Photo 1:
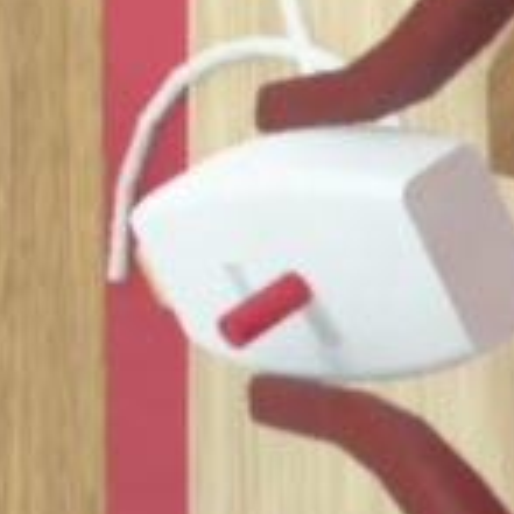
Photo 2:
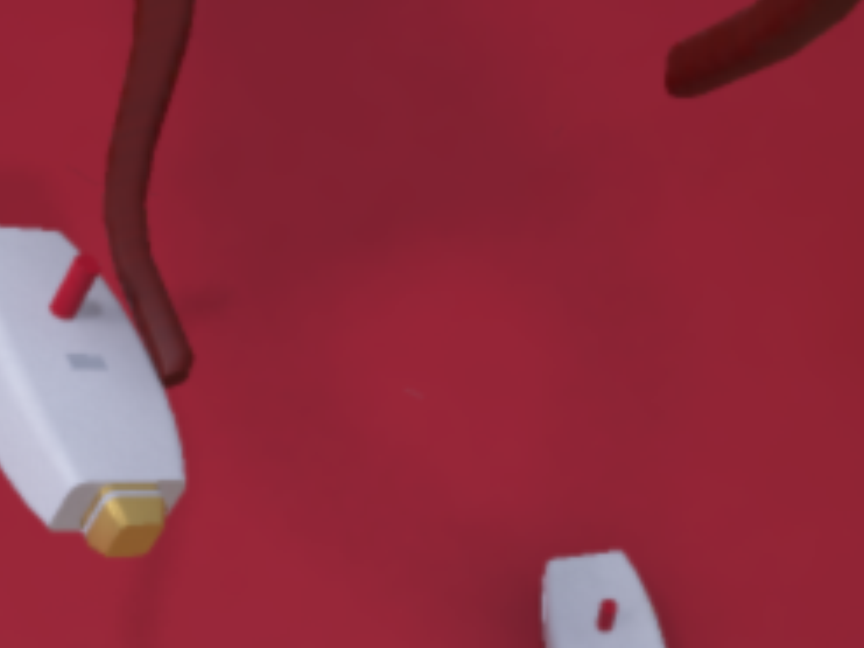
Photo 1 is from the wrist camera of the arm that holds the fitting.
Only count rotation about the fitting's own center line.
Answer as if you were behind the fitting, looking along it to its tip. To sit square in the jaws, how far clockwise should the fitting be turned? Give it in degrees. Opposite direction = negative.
31

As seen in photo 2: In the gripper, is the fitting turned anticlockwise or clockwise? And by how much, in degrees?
31° clockwise
